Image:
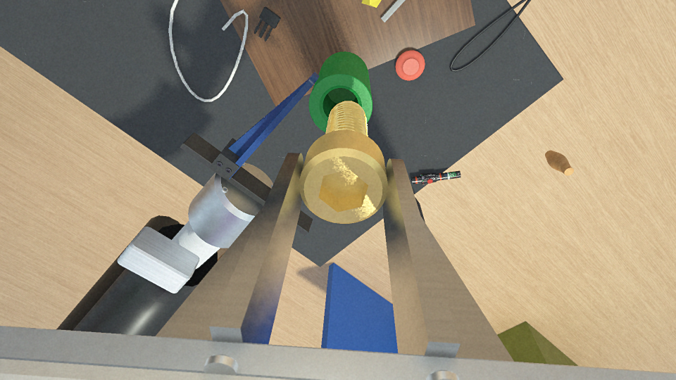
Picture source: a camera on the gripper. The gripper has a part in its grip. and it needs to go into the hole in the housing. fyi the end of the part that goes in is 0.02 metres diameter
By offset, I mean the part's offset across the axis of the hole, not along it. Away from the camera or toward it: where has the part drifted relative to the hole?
Toward it
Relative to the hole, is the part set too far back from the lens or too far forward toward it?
Too far forward toward the lens, 2.6 mm.
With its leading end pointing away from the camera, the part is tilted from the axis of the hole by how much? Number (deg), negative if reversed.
0
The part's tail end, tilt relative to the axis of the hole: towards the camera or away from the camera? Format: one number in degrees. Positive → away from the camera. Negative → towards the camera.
0
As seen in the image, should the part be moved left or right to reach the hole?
Left
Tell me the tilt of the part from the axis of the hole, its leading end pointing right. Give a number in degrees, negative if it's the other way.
0
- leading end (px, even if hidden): (347, 118)
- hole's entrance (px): (340, 107)
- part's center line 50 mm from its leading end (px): (344, 162)
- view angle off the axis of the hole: 18°
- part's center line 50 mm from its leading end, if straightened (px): (344, 162)
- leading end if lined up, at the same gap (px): (338, 122)
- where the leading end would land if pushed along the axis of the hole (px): (348, 103)
